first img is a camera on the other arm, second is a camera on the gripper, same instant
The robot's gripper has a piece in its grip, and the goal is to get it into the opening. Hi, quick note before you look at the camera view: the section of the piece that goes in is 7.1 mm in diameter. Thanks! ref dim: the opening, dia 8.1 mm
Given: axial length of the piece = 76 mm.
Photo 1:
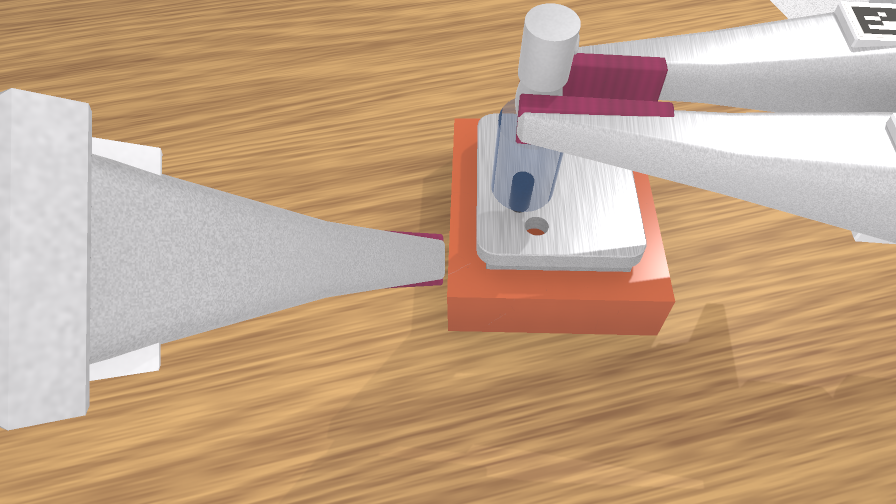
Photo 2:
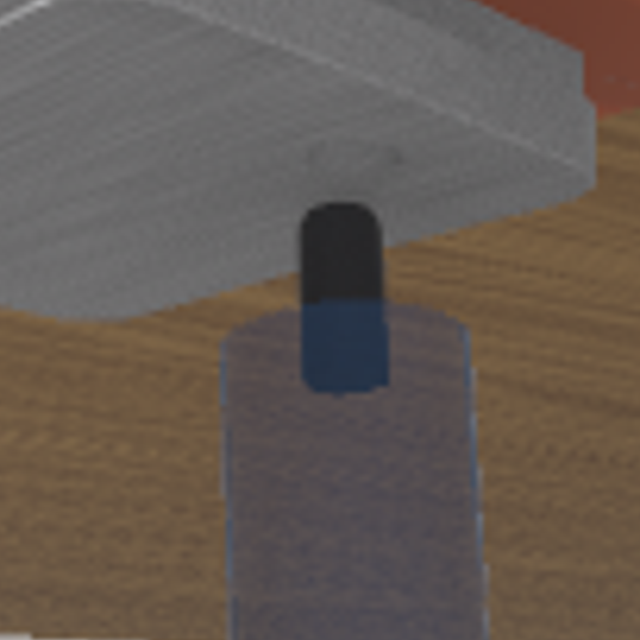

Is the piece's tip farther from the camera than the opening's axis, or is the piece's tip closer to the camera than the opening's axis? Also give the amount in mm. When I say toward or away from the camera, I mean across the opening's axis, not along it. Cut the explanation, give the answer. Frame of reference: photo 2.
9 mm farther
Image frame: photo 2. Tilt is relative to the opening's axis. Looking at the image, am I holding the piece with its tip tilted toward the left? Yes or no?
Yes
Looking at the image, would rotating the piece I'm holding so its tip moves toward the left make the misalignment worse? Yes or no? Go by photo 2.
Yes
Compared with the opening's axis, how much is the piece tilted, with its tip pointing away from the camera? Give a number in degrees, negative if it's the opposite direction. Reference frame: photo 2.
5.4
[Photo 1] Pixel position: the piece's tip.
(518, 205)
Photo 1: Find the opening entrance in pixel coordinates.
(536, 226)
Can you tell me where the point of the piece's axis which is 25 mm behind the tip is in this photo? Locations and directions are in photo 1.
(527, 159)
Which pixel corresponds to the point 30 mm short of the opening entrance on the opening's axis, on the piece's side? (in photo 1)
(546, 162)
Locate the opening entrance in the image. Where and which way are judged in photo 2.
(352, 156)
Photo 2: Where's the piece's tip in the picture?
(339, 216)
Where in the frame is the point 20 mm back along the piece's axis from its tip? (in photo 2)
(349, 447)
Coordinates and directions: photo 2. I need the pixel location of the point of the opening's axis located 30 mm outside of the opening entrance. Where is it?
(346, 535)
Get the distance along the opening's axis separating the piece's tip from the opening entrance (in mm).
2
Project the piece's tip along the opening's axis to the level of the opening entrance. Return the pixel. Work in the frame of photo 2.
(339, 194)
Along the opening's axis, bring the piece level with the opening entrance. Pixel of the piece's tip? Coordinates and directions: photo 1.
(518, 209)
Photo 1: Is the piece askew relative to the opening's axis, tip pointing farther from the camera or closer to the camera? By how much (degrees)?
6.0° farther
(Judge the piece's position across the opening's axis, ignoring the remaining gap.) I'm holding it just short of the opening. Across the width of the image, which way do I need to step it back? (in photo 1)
To the right.
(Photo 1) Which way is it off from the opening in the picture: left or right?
Left
